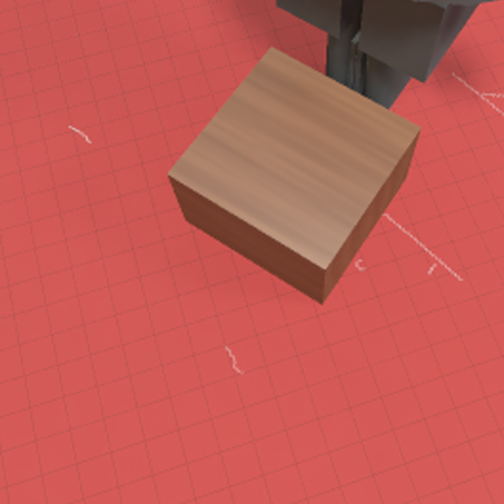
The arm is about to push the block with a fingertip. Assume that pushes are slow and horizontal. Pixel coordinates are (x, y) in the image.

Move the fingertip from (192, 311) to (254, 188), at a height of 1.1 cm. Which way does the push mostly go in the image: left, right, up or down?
up

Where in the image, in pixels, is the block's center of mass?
(297, 176)

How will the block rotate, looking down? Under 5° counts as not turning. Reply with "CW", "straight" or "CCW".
CW
